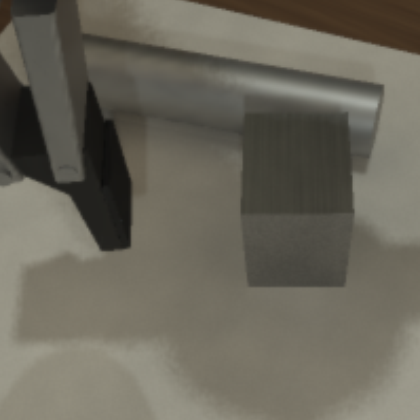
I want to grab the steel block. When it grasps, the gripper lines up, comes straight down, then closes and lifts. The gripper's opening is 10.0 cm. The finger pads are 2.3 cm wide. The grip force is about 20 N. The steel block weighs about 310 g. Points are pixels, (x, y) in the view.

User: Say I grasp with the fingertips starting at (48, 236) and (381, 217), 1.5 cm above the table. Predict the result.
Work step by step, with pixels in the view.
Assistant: Way in: clear.
The fingers overlap it by 2.0 cm from their tips.
Width at the pads: 2.9 cm
Once gripped, the pads press on it head-on.
Weight: about 310 g
Center of mass: (296, 202), 0.5 cm horizontally from the middle of where it's gripped
The pads can hold that.
Answer: It's held firmly, and lifts cleanly.
